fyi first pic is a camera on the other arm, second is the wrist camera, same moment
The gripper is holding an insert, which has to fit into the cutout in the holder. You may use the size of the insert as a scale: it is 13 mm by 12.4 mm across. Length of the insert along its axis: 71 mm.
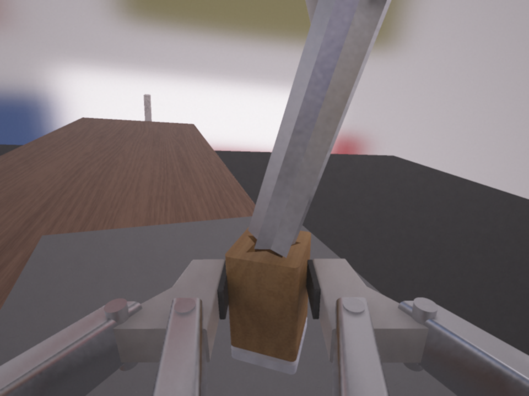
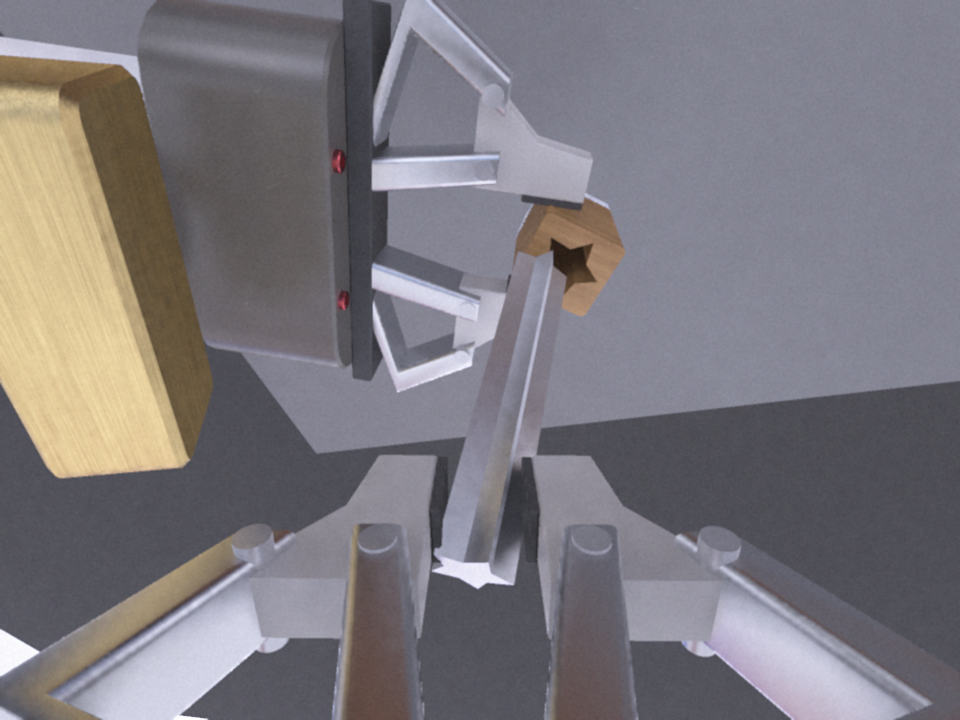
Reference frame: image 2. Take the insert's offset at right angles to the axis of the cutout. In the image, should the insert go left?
No
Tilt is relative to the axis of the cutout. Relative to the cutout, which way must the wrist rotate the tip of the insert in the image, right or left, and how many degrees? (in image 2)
Left, 9 degrees
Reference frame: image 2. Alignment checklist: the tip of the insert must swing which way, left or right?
left
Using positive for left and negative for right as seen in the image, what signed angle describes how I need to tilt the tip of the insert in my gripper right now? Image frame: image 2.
9°
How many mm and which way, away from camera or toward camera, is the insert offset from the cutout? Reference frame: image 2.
1.6 mm toward the camera.
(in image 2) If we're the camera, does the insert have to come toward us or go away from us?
away from us
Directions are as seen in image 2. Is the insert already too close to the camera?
Yes
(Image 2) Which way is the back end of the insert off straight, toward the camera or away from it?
Away from the camera, by 15°.
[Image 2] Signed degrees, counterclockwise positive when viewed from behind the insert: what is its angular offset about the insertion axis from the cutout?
+15
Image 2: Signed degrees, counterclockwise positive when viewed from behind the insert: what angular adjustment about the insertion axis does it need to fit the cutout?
-15
